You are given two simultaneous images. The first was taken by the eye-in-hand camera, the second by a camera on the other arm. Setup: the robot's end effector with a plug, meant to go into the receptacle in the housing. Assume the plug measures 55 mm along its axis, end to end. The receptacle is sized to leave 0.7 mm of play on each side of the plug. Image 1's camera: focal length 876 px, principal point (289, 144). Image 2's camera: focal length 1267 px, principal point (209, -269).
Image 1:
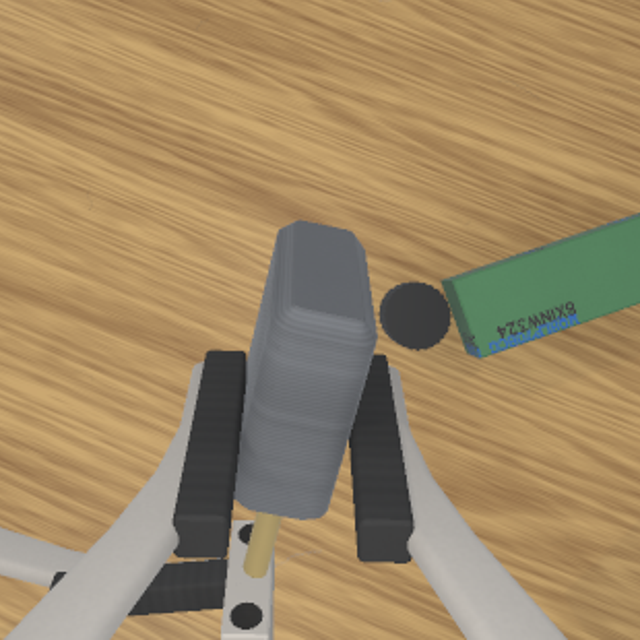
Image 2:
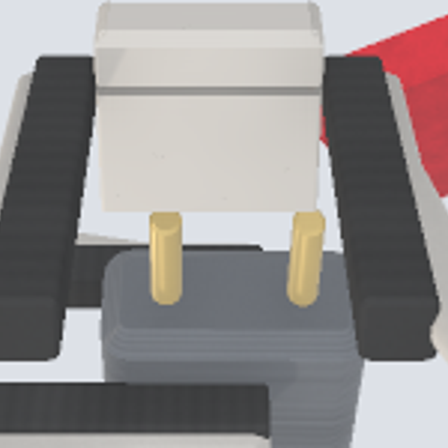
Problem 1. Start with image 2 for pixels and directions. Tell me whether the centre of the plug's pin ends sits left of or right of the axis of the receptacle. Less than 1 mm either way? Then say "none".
right
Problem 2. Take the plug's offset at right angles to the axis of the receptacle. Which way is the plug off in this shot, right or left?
It's off to the right.
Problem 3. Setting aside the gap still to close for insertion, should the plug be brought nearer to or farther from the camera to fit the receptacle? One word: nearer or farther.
nearer
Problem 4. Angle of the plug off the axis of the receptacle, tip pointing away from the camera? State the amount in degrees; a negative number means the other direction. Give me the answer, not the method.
-11.7
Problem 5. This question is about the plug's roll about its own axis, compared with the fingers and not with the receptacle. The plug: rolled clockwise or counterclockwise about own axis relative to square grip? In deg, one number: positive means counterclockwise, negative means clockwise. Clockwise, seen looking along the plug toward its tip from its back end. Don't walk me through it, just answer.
-0.1
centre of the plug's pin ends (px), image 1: (257, 529)
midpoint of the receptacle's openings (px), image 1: (249, 572)
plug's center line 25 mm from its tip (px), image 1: (286, 417)
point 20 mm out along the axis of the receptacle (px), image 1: (249, 481)
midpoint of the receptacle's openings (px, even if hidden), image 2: (209, 190)
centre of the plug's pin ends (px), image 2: (237, 218)
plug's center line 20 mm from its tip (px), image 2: (234, 300)
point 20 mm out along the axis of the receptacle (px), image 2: (209, 301)
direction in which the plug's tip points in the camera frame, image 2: [0.01, -0.80, -0.59]
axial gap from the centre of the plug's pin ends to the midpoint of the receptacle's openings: 6.2 mm
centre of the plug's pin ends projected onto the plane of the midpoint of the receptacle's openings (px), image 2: (237, 183)
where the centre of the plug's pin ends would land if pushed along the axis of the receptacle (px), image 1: (257, 557)
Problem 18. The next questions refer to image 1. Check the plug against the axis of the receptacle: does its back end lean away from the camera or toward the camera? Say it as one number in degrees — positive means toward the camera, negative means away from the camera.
1.3
